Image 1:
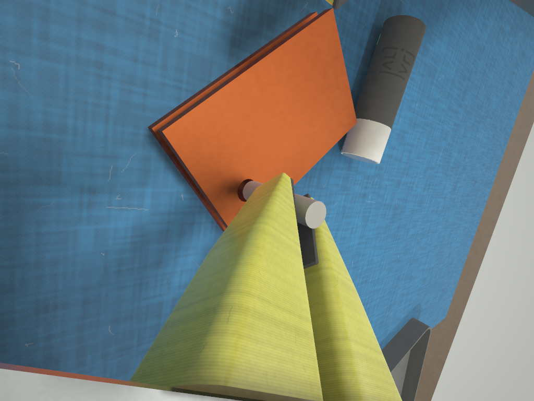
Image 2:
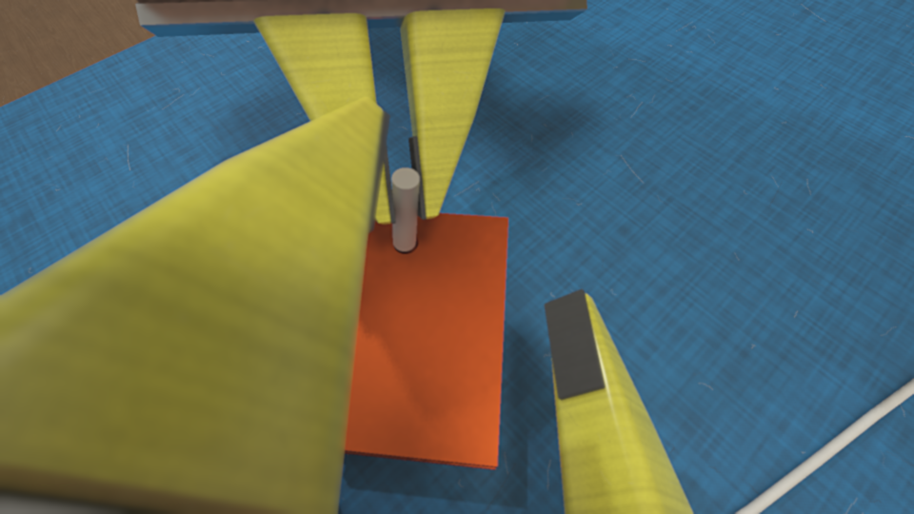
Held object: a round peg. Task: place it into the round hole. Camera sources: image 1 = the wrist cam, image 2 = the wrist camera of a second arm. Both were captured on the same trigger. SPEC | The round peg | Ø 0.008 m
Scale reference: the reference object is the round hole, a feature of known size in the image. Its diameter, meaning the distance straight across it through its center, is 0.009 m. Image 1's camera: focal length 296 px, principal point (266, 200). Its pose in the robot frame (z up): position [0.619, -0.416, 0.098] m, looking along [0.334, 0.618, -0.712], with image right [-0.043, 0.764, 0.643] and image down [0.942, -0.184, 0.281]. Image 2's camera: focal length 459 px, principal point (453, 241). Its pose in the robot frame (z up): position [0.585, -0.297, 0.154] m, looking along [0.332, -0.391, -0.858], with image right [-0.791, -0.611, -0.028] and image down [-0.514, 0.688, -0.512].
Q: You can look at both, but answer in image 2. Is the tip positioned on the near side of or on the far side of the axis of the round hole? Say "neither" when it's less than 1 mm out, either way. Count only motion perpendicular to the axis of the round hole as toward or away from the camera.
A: neither
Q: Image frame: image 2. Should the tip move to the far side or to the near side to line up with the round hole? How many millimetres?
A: Far side, 0.5 mm
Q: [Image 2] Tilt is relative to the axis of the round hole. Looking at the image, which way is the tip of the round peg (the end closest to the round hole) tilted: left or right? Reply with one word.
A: left
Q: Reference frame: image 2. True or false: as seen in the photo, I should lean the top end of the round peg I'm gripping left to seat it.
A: True
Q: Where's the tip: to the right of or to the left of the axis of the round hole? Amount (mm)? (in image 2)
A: Left, 0.4 mm
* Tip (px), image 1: (252, 191)
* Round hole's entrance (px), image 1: (247, 190)
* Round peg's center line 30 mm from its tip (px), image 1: (305, 210)
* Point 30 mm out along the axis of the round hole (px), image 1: (305, 215)
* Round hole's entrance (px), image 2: (406, 243)
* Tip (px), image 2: (404, 241)
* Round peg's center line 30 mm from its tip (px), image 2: (405, 188)
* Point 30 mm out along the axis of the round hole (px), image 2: (394, 193)
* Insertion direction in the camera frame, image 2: [0.03, 0.51, 0.86]
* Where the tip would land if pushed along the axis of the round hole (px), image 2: (405, 244)
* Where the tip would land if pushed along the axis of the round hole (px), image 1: (248, 189)
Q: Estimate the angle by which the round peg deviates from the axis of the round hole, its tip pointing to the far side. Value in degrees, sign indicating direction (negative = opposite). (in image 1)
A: 7.4
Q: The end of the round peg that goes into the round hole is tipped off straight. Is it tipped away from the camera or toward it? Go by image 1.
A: away
